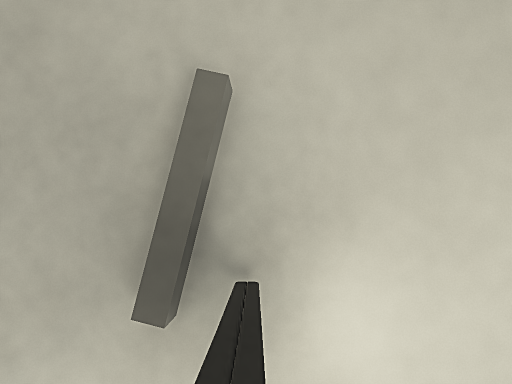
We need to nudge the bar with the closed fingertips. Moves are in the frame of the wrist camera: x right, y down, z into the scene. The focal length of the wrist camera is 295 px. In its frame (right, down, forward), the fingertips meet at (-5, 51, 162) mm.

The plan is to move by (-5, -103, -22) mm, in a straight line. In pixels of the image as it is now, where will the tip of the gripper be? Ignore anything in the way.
(235, 81)

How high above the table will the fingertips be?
38 mm

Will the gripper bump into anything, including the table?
No

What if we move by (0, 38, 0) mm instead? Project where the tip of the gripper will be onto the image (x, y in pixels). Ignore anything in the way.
(247, 353)
